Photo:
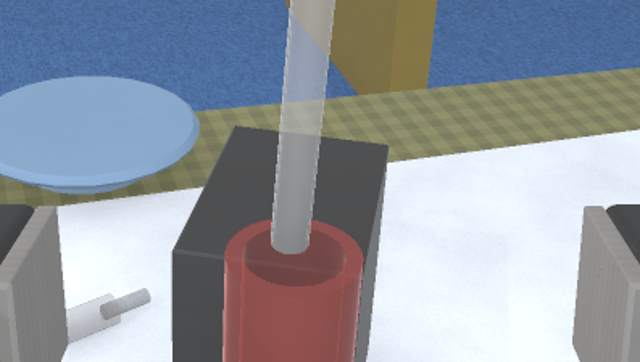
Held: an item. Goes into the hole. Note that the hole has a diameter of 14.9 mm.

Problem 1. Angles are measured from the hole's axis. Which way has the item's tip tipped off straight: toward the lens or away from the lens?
Away from the lens, by 5.3°.

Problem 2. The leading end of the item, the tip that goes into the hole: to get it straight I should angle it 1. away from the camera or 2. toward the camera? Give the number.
2

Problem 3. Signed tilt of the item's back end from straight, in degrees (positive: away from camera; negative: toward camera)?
-5.3°

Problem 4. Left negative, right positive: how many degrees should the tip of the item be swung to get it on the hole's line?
1.8°

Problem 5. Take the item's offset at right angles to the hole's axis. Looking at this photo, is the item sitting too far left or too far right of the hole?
It's sitting too far left.

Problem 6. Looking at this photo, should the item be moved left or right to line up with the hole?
It should be moved right.

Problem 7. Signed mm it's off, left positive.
0.8 mm

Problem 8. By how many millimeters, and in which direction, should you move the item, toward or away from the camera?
0.7 mm toward the camera

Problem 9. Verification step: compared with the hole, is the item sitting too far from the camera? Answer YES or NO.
YES
